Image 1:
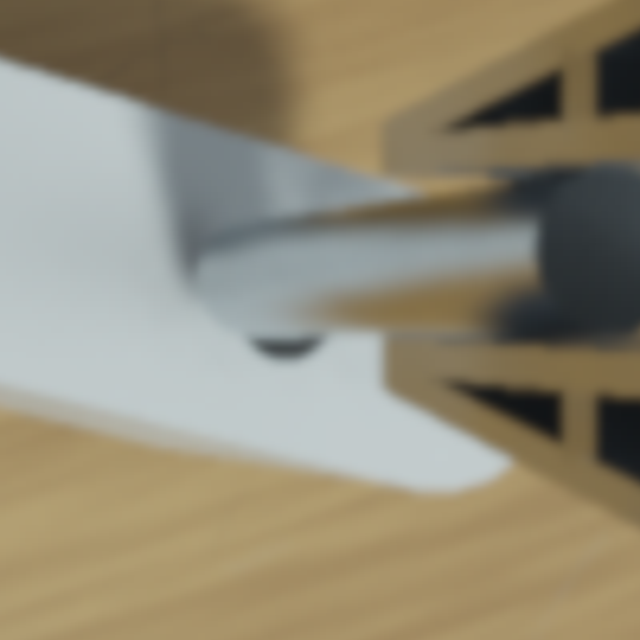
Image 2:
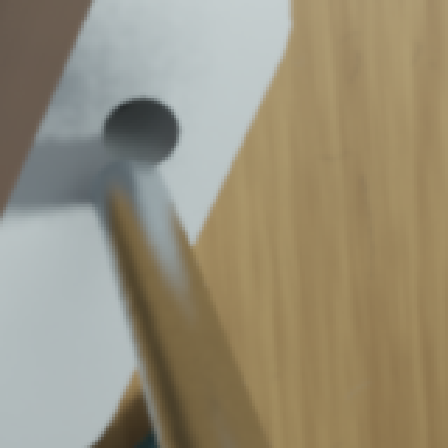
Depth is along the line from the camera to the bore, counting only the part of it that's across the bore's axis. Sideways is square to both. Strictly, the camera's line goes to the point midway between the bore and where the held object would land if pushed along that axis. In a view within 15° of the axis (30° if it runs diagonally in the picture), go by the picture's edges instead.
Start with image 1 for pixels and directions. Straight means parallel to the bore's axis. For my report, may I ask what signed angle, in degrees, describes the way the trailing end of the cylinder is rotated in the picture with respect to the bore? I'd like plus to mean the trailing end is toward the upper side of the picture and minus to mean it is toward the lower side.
+2°

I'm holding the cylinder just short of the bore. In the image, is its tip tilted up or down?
Down

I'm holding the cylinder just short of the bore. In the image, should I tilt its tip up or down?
Up

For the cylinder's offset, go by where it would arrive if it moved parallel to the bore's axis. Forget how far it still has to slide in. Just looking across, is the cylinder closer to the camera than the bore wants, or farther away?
closer

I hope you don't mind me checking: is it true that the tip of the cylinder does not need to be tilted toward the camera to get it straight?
No

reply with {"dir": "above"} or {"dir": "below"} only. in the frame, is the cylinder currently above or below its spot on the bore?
{"dir": "above"}

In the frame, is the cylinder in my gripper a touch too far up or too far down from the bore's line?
up

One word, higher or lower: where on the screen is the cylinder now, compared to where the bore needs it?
higher
